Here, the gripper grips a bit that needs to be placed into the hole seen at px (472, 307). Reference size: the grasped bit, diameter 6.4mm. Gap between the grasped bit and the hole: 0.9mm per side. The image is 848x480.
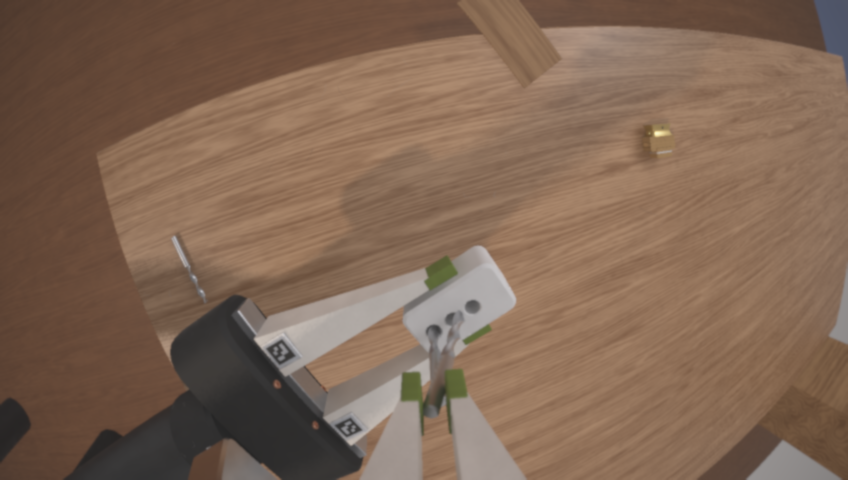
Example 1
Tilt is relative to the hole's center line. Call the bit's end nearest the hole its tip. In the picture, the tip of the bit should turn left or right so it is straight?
left

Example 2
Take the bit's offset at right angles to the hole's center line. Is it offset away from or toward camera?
Away

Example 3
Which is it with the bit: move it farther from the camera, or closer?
Move it closer to the camera, 1.9 mm.

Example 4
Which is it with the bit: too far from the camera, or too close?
Too far from the camera, 1.9 mm.

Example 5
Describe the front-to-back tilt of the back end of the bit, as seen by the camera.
Leaning toward the camera

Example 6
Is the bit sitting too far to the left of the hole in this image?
Yes
